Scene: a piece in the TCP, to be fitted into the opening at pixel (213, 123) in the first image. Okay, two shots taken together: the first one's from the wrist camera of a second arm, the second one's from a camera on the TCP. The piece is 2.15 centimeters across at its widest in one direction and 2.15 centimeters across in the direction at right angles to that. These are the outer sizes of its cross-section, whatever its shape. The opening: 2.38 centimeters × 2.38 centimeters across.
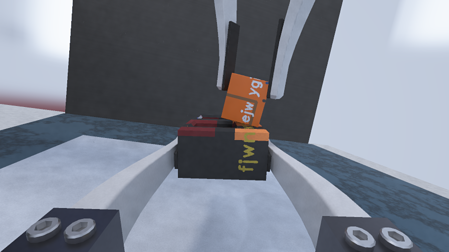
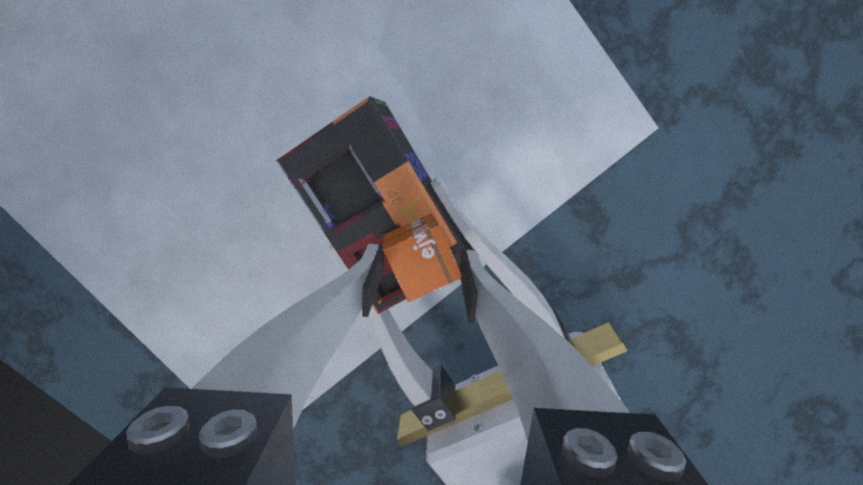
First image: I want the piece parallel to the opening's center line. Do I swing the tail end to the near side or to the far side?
Far side
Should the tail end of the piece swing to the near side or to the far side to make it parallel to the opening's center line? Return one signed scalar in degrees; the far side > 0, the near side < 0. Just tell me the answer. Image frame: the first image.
+4.3
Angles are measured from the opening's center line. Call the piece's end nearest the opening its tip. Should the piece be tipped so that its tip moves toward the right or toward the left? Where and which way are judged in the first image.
Its tip should move toward the right.
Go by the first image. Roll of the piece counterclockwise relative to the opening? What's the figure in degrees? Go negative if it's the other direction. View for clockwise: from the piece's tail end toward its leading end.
-7.3
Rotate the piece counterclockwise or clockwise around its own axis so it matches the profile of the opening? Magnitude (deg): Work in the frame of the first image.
Counterclockwise, 7.3 degrees
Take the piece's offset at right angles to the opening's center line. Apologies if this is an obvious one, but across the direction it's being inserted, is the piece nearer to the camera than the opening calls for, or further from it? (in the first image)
further
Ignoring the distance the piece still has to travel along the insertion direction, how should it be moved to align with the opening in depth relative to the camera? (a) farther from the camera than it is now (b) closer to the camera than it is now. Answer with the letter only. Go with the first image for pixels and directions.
b
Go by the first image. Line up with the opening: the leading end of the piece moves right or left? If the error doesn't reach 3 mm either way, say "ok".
Left
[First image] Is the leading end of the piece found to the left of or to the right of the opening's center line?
Right
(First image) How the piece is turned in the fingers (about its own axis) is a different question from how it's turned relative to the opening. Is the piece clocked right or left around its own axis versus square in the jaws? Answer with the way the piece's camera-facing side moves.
Right
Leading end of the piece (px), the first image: (240, 119)
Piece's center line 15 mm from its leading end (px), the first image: (246, 95)
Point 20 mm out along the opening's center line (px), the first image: (214, 90)
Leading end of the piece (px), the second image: (418, 247)
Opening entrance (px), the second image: (388, 265)
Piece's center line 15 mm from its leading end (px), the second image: (421, 256)
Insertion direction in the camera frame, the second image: [0.12, -0.26, 0.96]
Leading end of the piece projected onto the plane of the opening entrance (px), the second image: (419, 245)
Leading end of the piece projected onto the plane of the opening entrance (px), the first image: (240, 124)
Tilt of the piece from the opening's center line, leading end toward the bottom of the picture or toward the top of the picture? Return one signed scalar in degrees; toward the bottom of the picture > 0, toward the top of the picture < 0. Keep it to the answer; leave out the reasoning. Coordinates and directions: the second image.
+2.3
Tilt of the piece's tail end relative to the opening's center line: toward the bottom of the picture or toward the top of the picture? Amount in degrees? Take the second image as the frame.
Up, 2.3 degrees
